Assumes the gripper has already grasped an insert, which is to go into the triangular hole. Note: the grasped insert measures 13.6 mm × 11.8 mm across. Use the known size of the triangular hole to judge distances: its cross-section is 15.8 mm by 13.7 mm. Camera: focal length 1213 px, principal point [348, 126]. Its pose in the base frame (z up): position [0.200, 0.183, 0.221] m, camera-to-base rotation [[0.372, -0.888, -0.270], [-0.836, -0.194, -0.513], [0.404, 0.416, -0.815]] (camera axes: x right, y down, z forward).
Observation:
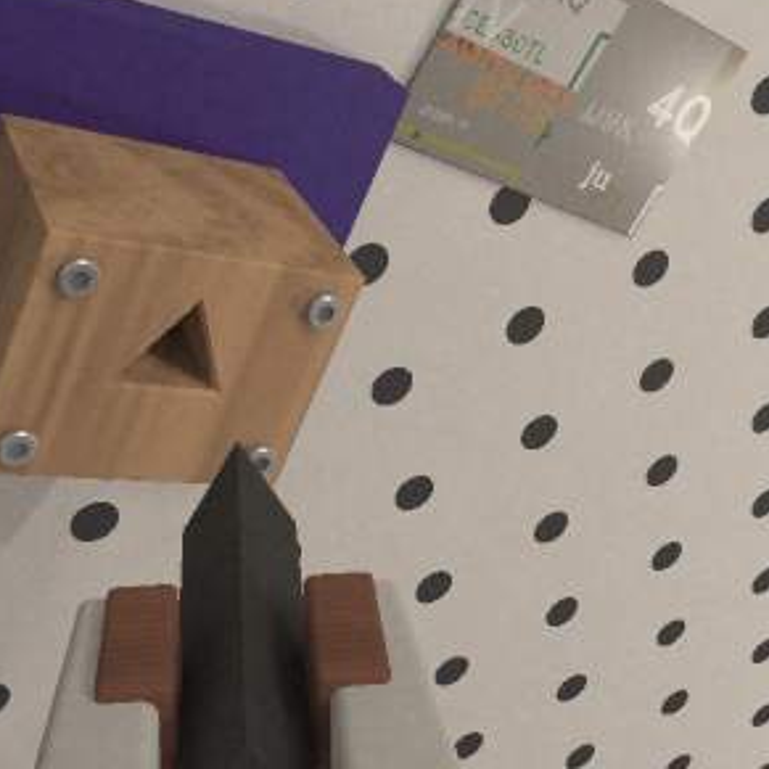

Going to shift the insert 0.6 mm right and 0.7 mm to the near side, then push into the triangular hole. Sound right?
Not yet. Swing the insert's back end 14° right and 16° to the far side, pivoting on its leading end. Roll it 21° clockwise, as seen from its back end. Then make that move, and slide it straight in.
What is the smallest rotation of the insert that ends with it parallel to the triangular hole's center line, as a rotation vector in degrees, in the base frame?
[20, -2, 0]
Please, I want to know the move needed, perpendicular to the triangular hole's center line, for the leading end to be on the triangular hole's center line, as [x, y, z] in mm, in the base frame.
[0.9, 0.0, 0.0]
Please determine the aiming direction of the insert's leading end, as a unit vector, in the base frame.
[-0.04, -0.35, -0.94]
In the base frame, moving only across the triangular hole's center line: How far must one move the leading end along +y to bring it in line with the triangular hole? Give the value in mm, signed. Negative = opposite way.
0.0
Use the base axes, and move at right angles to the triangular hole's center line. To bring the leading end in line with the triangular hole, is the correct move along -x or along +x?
+x
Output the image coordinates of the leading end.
[239, 496]
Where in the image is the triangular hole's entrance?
[176, 361]
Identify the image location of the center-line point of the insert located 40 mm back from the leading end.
[246, 754]
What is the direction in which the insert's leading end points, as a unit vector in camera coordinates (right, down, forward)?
[-0.10, -0.28, 0.95]
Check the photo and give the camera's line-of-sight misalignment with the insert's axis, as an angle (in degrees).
33°
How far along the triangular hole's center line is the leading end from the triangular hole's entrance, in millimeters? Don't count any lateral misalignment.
27.1 mm
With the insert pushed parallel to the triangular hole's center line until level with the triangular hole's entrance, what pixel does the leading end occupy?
[174, 366]
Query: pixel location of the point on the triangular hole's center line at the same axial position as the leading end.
[241, 490]
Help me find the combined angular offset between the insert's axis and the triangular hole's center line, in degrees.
21°
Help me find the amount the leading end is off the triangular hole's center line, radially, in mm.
0.9 mm
